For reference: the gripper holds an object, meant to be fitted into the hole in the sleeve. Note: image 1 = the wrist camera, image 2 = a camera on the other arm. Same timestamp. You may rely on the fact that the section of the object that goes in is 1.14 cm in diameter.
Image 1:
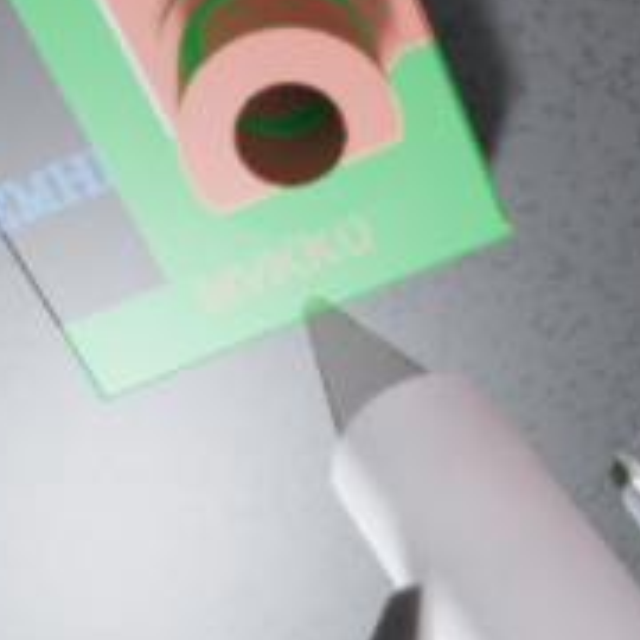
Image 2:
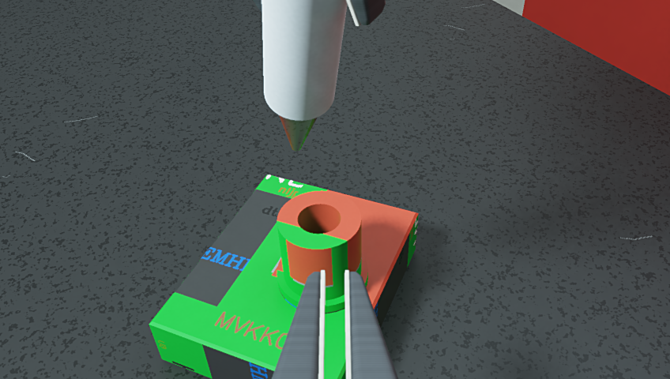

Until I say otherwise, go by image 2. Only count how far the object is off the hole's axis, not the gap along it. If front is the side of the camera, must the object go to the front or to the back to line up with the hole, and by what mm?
To the back, 4 mm.

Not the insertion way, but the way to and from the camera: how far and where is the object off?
4 mm too close to the camera

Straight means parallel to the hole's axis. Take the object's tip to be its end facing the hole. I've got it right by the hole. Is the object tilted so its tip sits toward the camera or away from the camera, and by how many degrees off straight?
Tip away from the camera, 20°

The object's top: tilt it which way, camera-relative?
Away from the camera.

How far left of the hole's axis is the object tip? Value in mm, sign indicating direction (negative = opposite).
+4

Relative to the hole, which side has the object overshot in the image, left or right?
Left

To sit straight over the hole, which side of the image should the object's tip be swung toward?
Right

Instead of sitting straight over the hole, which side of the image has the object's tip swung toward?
Left
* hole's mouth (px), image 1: (290, 135)
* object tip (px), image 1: (313, 306)
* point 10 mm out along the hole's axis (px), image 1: (297, 173)
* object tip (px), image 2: (296, 147)
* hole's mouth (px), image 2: (319, 218)
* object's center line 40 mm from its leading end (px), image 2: (303, 26)
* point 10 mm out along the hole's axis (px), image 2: (317, 191)
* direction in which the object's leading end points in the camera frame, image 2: [-0.09, 0.49, 0.87]
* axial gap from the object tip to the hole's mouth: 28 mm
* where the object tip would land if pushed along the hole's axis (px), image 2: (303, 229)
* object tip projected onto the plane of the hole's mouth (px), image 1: (292, 186)
